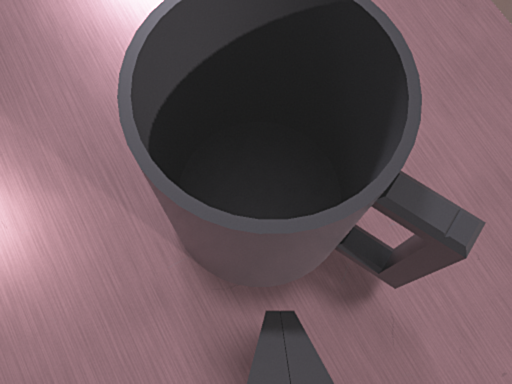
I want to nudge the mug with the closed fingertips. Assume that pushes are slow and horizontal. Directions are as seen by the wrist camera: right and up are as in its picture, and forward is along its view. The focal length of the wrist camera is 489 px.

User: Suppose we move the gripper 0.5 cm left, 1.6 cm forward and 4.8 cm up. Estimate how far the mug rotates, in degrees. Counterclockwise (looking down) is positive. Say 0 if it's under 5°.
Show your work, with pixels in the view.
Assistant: The push goes from (278, 332) to (260, 168).
In the view, it goes mostly up.
The center of mass is at (276, 172). Projected to the push's height, it's at (281, 147).
The push's line passes left of the center of mass.
Pushing up, left of the center of mass, turns it clockwise.
Answer: -11

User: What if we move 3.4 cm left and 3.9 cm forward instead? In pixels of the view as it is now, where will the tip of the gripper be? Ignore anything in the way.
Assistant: (180, 301)

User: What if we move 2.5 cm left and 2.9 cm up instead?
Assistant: (191, 230)

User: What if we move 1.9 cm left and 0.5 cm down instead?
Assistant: (214, 350)

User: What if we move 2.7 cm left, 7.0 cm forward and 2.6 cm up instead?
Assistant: (209, 225)

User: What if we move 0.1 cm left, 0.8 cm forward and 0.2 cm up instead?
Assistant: (273, 317)
